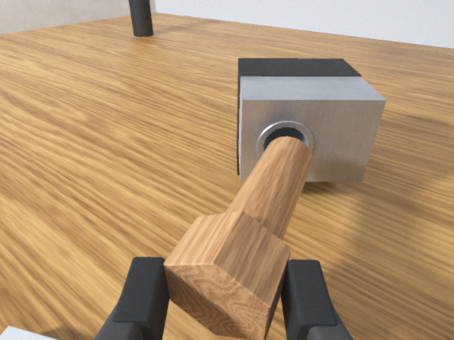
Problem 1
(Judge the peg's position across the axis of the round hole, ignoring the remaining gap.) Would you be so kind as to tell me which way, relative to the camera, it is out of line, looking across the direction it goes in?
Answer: Toward the camera
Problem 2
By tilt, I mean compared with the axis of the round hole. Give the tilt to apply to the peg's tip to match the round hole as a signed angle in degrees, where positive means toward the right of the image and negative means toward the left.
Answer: -23°
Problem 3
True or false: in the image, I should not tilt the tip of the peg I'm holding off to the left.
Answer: False
